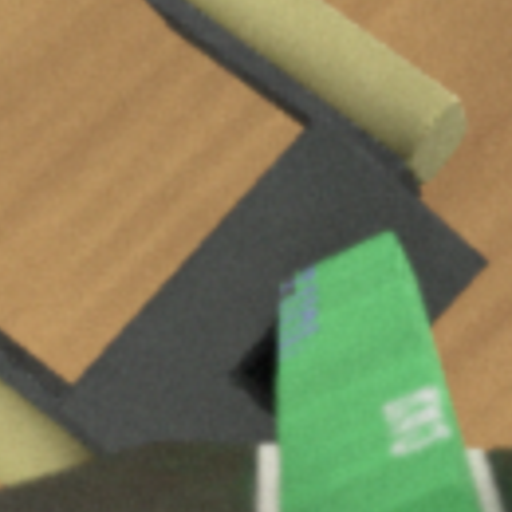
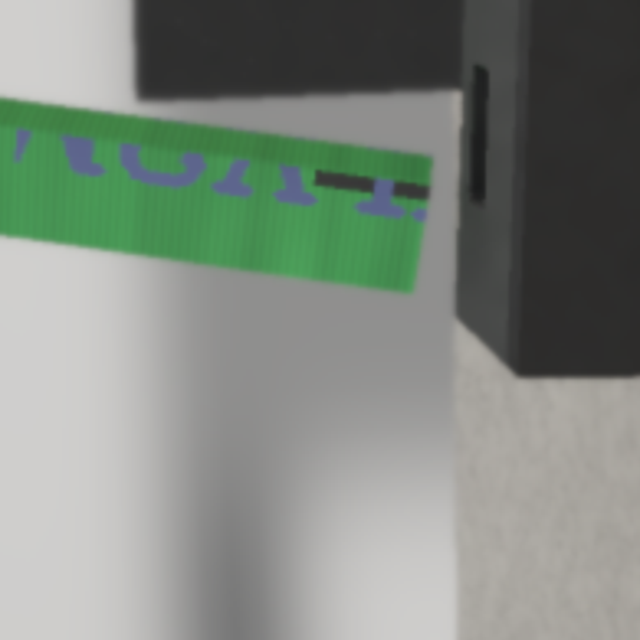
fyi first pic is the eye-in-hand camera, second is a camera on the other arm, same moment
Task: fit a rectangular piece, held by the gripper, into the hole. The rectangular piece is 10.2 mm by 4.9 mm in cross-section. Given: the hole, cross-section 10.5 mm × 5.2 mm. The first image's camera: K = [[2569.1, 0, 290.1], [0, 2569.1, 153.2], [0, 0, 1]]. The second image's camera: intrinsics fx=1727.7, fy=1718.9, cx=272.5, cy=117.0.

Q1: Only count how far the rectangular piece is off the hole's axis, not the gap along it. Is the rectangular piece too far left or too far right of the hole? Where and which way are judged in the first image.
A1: right
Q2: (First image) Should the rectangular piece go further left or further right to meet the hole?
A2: left
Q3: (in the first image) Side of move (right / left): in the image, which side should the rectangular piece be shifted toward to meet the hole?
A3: Left
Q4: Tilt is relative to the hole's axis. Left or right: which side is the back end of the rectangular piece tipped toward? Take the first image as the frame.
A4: Right
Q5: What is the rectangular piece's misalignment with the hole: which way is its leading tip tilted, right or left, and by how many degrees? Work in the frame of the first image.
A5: Left, 3 degrees
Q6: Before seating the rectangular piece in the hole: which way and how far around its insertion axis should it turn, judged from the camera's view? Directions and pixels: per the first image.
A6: counterclockwise 22°
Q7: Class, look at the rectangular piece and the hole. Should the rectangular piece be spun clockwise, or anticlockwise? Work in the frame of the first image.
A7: anticlockwise
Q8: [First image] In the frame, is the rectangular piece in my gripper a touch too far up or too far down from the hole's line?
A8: up
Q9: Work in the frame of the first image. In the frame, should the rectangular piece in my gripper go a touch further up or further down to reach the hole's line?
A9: down
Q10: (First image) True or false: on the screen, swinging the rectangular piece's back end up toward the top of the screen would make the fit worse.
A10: False
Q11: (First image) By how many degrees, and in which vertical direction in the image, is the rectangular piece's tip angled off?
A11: 11° up
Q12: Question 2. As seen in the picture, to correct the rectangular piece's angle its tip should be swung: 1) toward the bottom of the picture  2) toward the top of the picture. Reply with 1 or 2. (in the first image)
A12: 1
